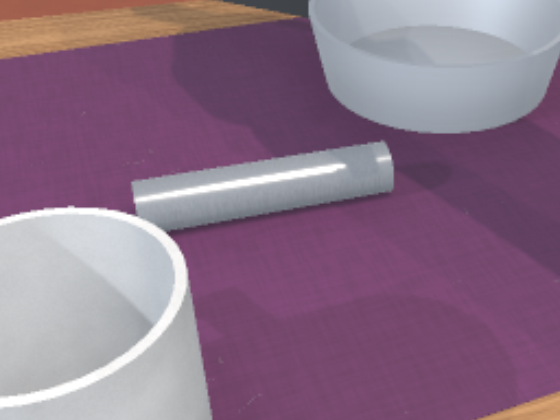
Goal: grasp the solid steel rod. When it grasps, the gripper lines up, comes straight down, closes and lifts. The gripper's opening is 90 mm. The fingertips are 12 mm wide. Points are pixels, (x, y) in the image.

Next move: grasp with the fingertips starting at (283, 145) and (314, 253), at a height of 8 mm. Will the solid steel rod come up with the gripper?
Yes
